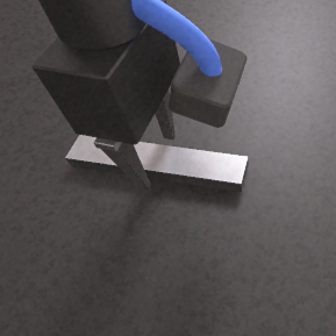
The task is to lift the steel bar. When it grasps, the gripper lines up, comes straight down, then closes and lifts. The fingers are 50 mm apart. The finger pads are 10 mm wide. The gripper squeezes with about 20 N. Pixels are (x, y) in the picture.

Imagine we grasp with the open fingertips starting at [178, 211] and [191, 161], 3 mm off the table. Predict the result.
A finger hits the steel bar on the way in.
